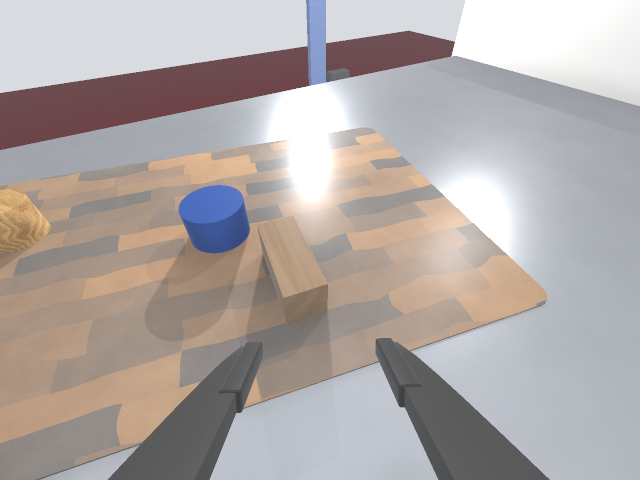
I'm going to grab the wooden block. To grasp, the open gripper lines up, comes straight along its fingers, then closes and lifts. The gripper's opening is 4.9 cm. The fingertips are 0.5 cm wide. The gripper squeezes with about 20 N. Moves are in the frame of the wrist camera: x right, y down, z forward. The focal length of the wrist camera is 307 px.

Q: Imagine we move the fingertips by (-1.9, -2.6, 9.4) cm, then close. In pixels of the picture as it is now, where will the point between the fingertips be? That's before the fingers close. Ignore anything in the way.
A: (294, 268)

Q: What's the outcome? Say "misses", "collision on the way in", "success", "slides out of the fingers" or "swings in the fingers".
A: success

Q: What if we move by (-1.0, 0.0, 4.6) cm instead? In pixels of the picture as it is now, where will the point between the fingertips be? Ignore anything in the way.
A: (303, 320)

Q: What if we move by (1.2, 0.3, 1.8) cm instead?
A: (342, 341)

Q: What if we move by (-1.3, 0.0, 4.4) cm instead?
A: (296, 321)

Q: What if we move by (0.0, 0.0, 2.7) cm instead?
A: (319, 330)

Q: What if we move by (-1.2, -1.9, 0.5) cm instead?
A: (292, 301)

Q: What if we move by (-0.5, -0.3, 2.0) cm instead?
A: (309, 327)

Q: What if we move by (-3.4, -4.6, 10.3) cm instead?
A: (275, 241)

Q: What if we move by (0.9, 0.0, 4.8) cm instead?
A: (335, 319)
